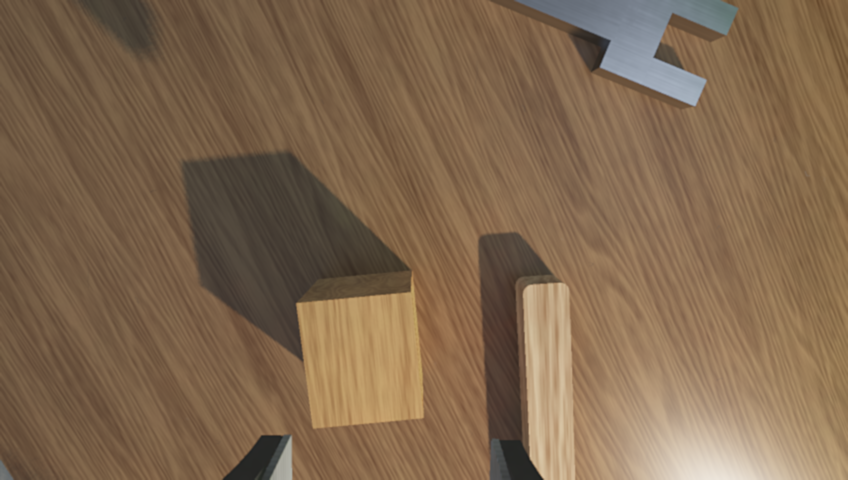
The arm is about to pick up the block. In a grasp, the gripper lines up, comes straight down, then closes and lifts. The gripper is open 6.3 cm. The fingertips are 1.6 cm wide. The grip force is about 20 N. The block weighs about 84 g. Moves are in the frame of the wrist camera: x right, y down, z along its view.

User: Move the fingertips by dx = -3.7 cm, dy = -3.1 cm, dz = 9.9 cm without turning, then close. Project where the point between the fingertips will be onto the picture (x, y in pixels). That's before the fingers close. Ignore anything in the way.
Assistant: (333, 314)

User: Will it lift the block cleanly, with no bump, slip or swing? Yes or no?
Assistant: No

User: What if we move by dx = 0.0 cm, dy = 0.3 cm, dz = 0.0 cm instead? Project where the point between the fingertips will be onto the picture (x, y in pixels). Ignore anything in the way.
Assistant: (391, 469)

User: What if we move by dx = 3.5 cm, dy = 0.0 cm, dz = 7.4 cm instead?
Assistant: (477, 388)
